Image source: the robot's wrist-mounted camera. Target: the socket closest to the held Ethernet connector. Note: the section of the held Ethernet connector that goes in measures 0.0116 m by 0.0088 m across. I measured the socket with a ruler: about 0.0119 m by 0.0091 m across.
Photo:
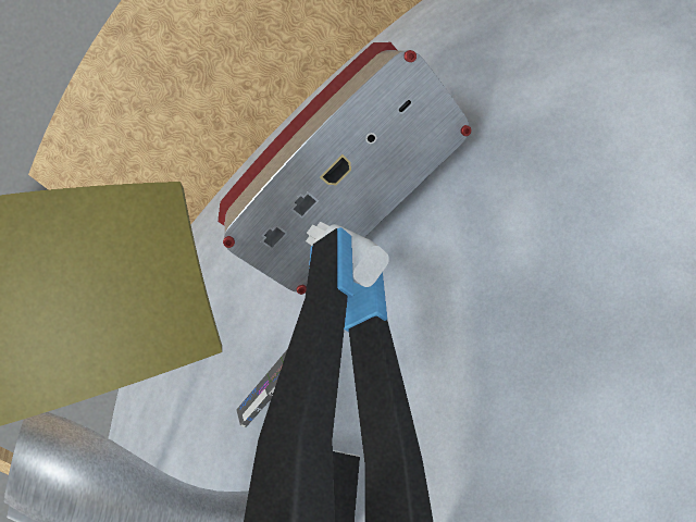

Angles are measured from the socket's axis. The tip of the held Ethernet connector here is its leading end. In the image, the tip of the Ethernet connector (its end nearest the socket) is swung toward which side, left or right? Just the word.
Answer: left
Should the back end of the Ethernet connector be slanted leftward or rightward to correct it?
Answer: It should be slanted leftward.
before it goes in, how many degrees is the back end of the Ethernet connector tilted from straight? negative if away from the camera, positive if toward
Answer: +8°
